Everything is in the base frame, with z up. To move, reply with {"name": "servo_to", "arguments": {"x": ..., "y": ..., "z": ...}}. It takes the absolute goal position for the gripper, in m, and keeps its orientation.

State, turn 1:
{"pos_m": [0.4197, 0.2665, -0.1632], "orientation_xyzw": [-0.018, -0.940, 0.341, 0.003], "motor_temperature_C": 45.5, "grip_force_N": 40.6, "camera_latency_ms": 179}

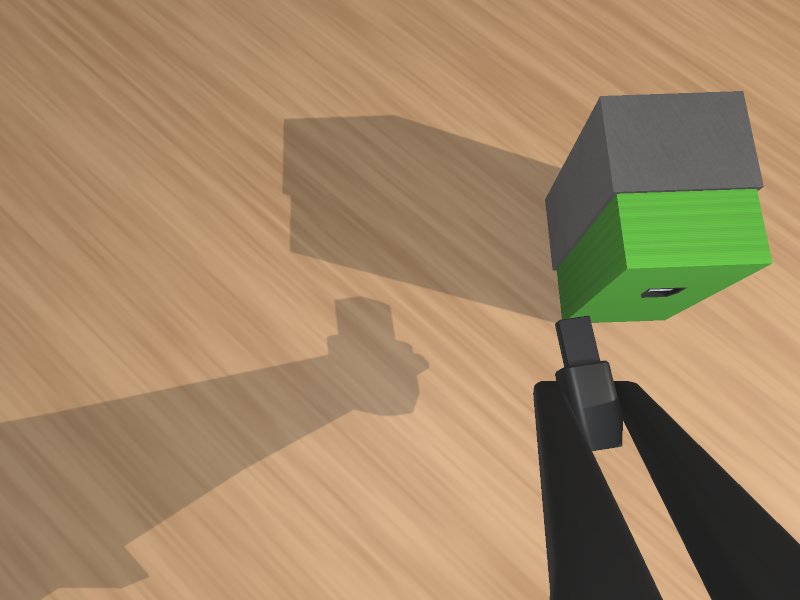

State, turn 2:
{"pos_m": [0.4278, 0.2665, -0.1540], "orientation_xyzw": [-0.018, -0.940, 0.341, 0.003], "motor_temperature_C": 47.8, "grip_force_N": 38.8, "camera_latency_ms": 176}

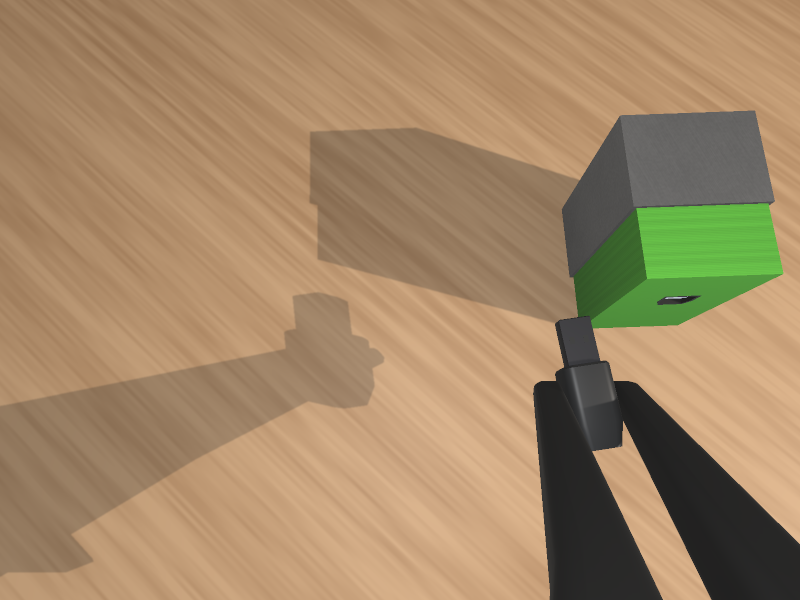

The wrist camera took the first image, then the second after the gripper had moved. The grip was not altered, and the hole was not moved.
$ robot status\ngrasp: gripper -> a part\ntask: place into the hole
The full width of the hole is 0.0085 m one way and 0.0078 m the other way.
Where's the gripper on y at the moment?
0.2665

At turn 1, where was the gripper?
[0.4197, 0.2665, -0.1632]
